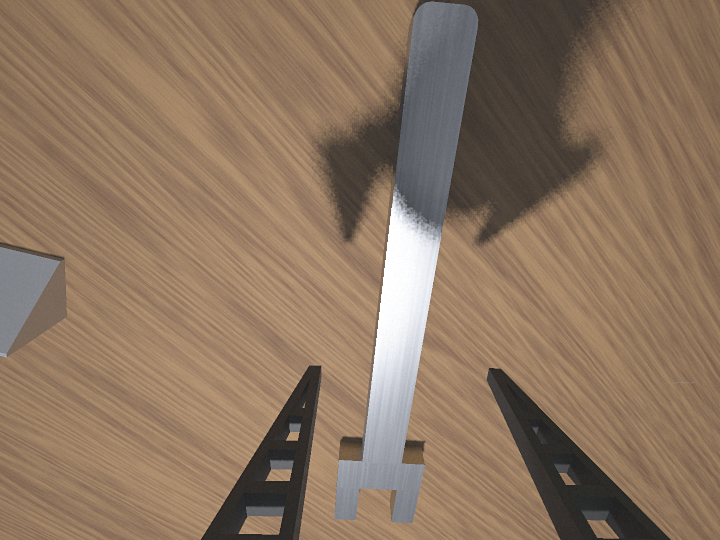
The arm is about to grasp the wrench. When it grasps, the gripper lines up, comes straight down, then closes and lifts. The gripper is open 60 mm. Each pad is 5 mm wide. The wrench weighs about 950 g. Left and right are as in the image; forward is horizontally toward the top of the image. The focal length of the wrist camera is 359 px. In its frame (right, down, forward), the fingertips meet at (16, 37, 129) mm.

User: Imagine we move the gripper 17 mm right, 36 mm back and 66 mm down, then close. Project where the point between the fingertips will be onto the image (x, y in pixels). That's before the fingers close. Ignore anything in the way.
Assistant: (418, 348)

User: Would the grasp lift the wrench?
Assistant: Yes.
